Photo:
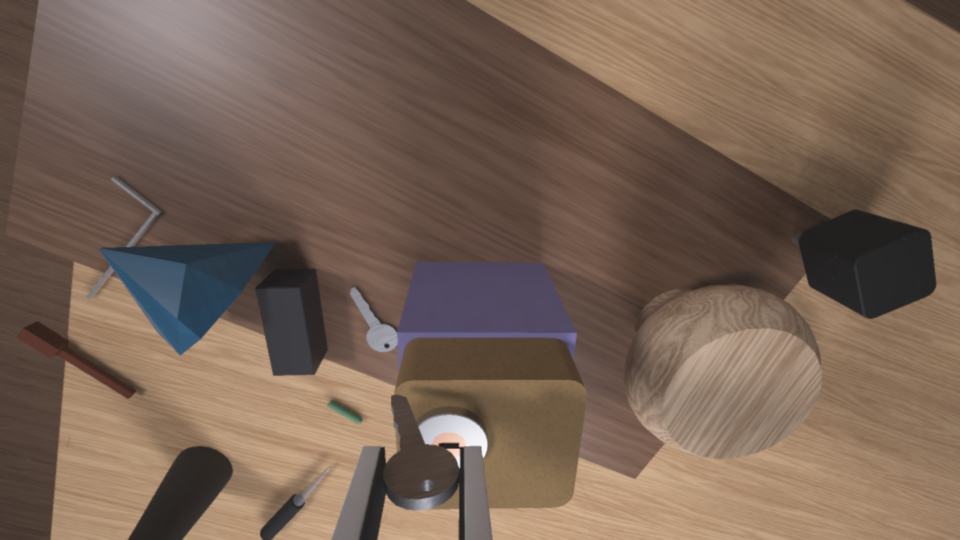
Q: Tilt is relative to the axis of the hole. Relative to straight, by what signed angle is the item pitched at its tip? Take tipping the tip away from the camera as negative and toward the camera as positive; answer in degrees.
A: -7°
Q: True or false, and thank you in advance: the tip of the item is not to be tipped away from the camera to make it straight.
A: True
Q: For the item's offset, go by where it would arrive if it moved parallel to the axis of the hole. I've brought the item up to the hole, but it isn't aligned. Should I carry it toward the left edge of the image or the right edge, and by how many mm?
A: The right edge, 23 mm
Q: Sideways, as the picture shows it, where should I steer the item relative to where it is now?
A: Further right
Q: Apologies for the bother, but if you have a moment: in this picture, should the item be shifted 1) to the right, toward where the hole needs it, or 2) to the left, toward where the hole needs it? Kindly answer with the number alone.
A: 1
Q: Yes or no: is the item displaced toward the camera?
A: Yes
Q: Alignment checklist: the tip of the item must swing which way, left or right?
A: right
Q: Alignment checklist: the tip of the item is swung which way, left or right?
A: left
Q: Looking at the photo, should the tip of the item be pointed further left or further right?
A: It should be pointed further right.
